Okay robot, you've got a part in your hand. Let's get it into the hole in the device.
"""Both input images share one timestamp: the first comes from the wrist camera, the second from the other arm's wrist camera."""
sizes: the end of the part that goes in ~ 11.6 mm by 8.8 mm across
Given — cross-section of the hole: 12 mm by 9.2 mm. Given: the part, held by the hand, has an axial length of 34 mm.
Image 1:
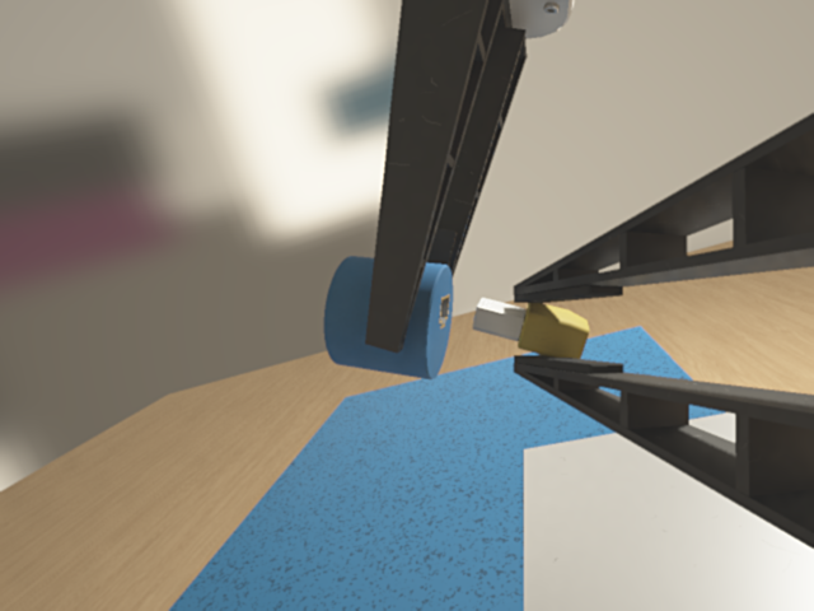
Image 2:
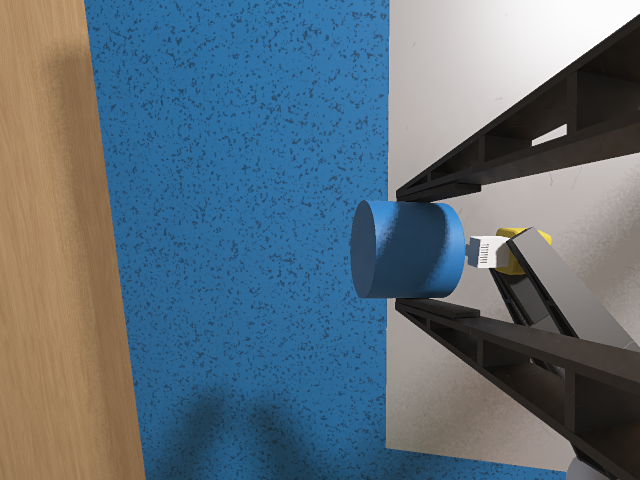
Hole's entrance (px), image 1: (444, 308)
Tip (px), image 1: (477, 311)
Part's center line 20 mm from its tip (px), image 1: (538, 327)
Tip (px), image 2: (473, 252)
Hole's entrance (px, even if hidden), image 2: (446, 243)
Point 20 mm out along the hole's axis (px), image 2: (492, 243)
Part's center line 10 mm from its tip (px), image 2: (494, 251)
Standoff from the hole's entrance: 11 mm
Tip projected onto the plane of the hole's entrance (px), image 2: (447, 251)
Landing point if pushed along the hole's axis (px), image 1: (442, 307)
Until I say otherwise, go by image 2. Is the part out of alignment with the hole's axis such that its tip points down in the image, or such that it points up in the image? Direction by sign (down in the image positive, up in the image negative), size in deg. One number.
2
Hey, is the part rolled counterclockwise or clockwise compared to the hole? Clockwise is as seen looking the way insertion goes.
Counterclockwise
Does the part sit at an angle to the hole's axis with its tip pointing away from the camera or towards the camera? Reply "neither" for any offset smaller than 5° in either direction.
Towards
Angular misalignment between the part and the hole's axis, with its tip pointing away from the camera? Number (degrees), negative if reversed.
-8
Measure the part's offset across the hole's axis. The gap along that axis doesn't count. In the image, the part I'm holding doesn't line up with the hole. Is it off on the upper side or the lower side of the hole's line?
lower
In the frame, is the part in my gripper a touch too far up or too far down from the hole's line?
down
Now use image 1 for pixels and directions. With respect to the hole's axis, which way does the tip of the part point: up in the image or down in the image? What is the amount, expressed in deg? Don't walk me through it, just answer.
8° up
